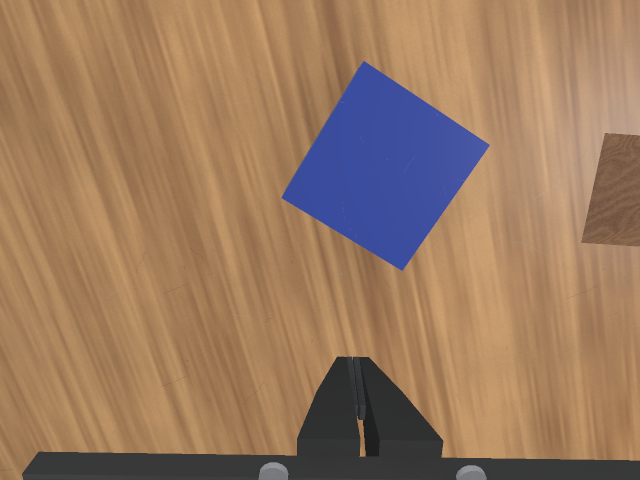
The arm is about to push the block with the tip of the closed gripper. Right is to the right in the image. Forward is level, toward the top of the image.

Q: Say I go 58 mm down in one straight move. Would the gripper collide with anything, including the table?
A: No.
